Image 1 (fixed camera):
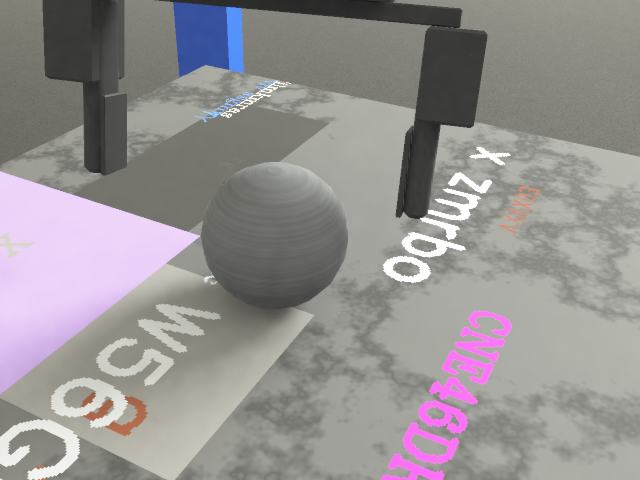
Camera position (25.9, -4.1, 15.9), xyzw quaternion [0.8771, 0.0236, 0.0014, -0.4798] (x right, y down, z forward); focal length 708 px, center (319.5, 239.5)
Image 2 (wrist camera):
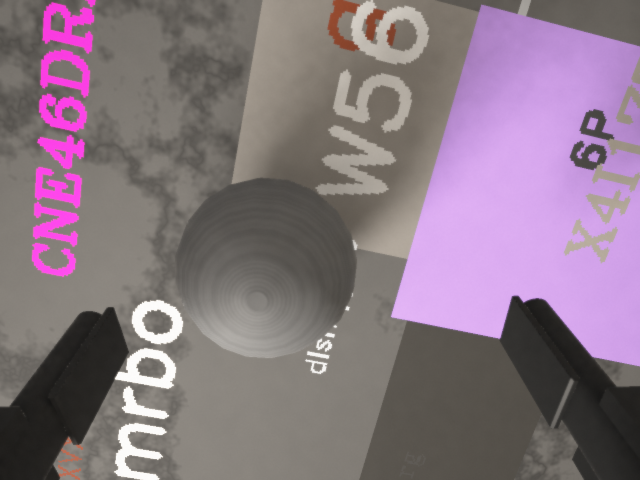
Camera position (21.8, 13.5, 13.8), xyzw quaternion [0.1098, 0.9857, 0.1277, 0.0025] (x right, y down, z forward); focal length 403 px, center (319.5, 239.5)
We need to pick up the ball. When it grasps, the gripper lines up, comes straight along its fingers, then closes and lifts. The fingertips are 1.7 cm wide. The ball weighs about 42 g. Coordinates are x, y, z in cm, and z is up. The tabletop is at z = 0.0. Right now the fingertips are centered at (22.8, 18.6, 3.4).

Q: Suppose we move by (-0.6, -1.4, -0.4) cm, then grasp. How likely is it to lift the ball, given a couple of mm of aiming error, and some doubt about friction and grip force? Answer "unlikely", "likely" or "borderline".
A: likely

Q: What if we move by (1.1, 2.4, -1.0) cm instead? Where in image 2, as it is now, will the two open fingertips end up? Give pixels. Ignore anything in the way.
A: (129, 387) and (464, 376)

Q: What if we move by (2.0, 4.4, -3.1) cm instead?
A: (147, 405) and (428, 396)
